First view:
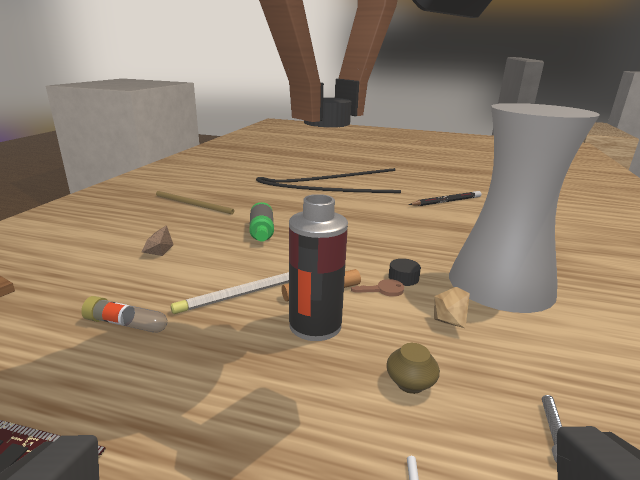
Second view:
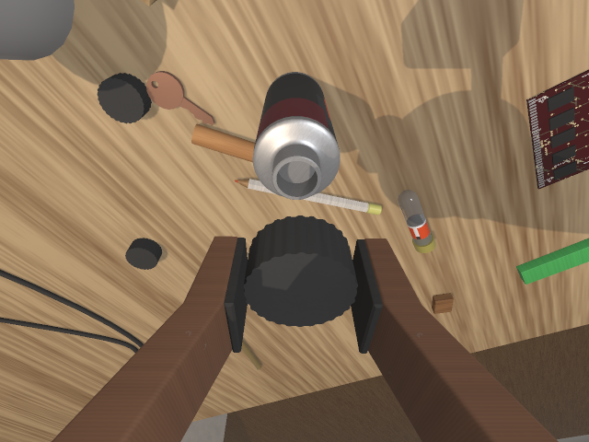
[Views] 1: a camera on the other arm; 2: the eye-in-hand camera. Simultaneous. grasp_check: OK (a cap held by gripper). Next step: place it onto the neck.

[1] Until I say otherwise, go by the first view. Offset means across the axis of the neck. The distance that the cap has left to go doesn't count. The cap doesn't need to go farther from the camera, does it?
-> Yes, it does.
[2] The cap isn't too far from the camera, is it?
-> No, it isn't.
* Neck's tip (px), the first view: [319, 199]
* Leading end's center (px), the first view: [327, 123]
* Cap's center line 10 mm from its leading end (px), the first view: [327, 104]
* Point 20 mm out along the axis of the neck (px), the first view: [320, 166]
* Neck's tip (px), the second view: [296, 179]
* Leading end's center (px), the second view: [299, 255]
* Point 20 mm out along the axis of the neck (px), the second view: [297, 210]
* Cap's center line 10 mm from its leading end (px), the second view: [300, 286]
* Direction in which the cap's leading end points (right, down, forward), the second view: [-0.01, -0.61, 0.79]
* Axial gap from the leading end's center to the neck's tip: 45 mm
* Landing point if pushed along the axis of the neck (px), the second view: [297, 169]
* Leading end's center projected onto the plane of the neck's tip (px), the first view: [324, 201]
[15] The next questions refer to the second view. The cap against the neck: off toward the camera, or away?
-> toward the camera
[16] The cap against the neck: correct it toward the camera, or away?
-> away
